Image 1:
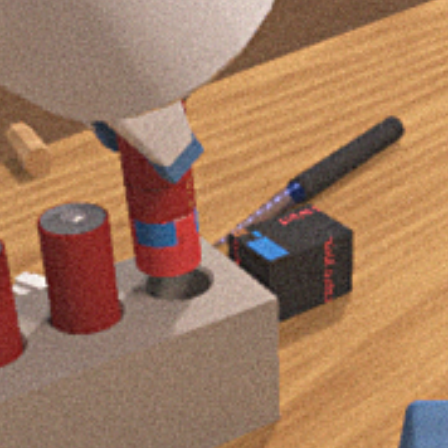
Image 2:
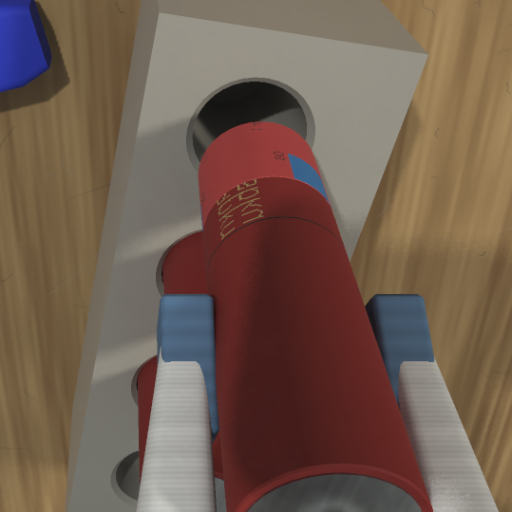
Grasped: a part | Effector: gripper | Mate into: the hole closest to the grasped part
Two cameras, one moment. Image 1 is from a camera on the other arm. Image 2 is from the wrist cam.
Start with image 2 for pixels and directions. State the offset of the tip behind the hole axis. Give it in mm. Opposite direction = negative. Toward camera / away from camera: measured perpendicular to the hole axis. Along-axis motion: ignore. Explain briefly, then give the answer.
Image 2: tip at [256, 173], hole at [250, 138]
Image 1: tip at [168, 260], hole at [177, 280]
Let g be the gap along the axis, d the offset away from image 2's camera, and s the offset to the right in image 2
s ≈ -0.7 mm
In image 2 it looks 5.5 mm out along the axis: 0.46 g + 0.89 d = 5.5
In image 1 it looks 5.6 mm out along the axis: 0.85 g - 0.43 d - 0.3 s = 5.6
Solving: g = 7.5 mm, d = 2.3 mm
Answer: 2.3

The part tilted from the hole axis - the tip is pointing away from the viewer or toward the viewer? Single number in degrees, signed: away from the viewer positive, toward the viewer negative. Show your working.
Tip at [256, 173]
50 mm back along its center line: [305, 410]
If it were straight, that would be at [322, 402]
The difference has a component of 3.7 px away from the viewer
At about 6.76 px/mm, that's 3.7 / 6.76 = 0.5 mm
Its back end leans asin(0.5 / 50) = 1° that way, so its tip points toward the viewer
Answer: -1

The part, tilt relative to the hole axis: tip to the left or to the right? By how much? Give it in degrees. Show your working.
Tip at [256, 173]
50 mm back along its center line: [305, 410]
If it were straight, that would be at [322, 402]
The difference has a component of 19.0 px to the left
At about 9.67 px/mm, that's 19.0 / 9.67 = 2.0 mm
Its back end leans asin(2.0 / 50) = 2° that way, so its tip points to the right
Answer: 2° right
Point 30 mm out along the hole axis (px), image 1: [169, 185]
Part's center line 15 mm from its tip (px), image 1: [162, 212]
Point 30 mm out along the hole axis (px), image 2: [280, 239]
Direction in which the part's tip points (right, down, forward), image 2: [0.03, -0.57, 0.82]
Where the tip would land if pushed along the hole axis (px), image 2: [250, 151]
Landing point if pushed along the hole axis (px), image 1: [170, 284]

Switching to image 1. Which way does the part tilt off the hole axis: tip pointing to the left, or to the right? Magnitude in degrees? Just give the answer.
2° right

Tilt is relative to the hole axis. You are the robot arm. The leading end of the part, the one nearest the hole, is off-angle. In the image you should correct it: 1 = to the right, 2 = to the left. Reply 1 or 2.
2
